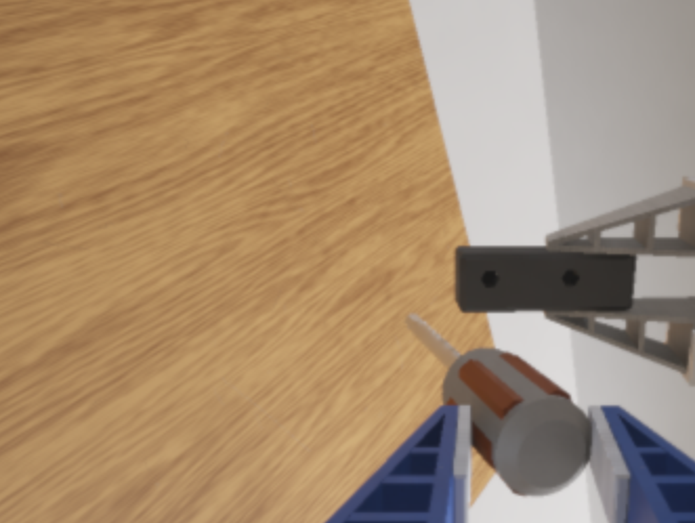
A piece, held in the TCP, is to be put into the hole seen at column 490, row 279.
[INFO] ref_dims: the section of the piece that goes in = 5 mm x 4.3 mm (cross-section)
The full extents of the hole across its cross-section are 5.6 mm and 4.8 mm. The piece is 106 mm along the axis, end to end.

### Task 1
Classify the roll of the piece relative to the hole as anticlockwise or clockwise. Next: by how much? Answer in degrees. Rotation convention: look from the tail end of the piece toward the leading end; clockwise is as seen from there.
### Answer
Can't tell exactly from this view: somewhere between 15.0° clockwise and 15.0° anticlockwise. I'd look again from closer, or from another side.

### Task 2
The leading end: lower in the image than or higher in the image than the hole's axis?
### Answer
lower

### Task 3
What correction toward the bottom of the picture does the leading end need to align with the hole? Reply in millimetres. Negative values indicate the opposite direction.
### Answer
-11.2

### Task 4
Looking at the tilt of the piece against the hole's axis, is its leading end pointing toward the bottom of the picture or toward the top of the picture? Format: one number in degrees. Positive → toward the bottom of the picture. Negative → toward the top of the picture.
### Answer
0.3
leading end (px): [411, 321]
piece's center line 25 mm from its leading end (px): [433, 342]

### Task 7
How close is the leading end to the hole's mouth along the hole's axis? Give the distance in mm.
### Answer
Can't tell exactly when looking along the axis: roughly 0 to 13 mm. A look from the side would help.
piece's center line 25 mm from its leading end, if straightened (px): [417, 343]
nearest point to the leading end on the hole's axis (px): [491, 280]
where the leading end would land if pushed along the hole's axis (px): [411, 319]
